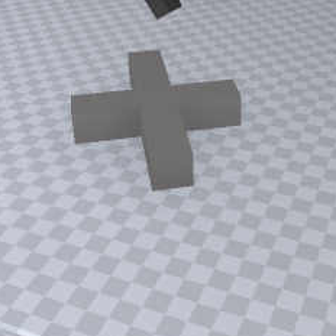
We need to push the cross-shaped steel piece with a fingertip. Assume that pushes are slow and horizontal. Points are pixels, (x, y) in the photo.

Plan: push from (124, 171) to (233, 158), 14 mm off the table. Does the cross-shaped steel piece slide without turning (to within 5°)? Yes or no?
No
